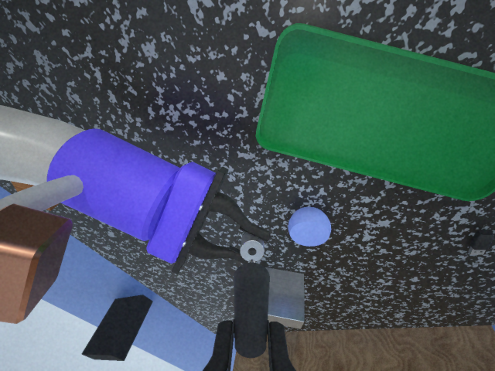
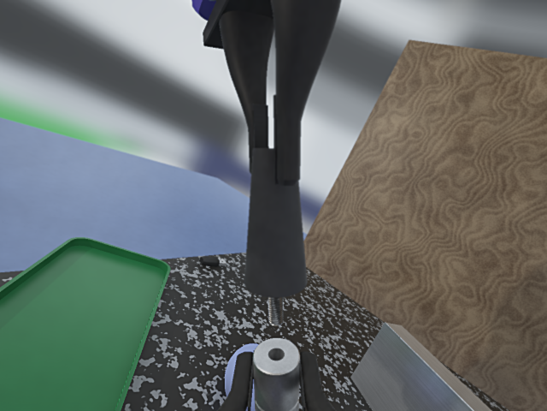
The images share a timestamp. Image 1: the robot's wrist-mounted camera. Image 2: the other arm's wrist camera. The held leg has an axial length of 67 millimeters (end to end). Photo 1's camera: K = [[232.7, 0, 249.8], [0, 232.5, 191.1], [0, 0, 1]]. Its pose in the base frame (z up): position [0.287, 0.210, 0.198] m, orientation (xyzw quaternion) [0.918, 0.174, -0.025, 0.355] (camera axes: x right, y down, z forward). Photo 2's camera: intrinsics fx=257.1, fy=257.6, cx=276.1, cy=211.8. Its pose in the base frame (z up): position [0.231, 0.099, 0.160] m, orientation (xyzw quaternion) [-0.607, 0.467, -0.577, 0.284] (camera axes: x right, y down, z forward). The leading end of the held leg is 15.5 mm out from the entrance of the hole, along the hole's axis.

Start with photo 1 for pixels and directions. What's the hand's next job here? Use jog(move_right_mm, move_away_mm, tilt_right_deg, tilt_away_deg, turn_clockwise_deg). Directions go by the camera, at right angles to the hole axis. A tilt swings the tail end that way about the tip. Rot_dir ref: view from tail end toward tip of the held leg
jog(0.0, 0.0, 0, 0, 0)
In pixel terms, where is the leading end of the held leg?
(252, 262)
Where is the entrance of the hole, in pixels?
(252, 251)
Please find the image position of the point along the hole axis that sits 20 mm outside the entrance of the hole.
(251, 266)
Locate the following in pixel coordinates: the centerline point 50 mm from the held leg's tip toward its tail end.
(251, 316)
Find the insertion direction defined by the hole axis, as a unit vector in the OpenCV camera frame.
[0.02, -0.27, 0.96]
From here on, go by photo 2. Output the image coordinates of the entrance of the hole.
(276, 354)
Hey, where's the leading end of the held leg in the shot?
(276, 321)
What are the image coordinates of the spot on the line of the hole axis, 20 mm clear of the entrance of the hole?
(276, 311)
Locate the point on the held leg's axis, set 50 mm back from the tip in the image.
(274, 198)
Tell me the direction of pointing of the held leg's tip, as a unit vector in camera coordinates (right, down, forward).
[0.01, 0.97, 0.24]
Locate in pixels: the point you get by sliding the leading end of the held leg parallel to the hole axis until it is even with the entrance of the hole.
(276, 354)
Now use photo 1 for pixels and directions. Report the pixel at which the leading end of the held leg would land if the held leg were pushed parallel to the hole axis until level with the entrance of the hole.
(252, 251)
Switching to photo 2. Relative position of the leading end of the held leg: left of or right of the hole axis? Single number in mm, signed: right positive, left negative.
0.0
